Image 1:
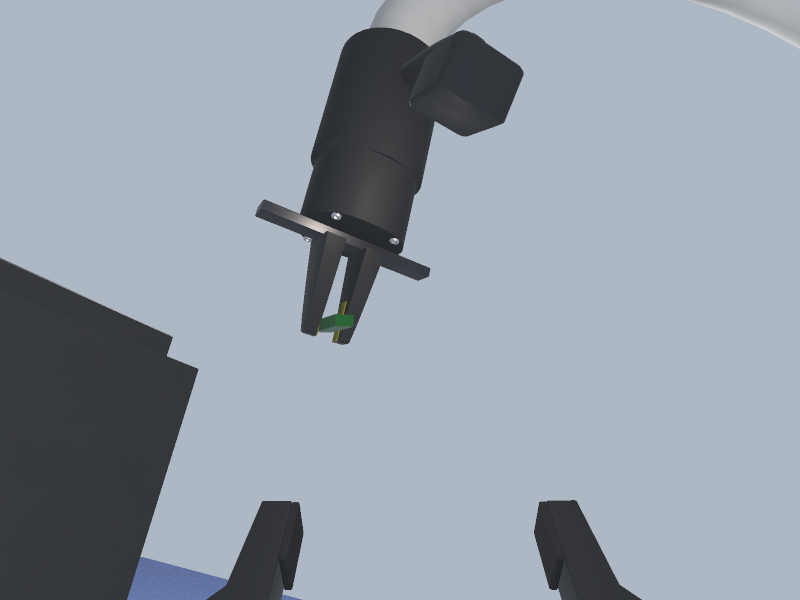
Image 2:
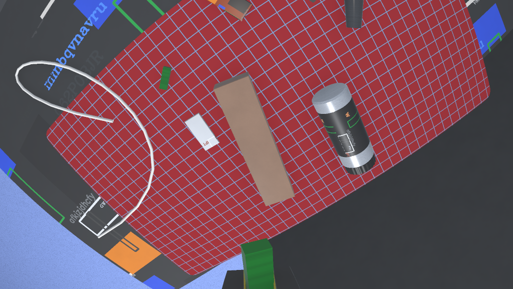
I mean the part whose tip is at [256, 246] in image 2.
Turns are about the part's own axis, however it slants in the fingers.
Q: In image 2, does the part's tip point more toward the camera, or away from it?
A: Toward
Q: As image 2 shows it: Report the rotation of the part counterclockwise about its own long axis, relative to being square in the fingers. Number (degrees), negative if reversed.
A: 15
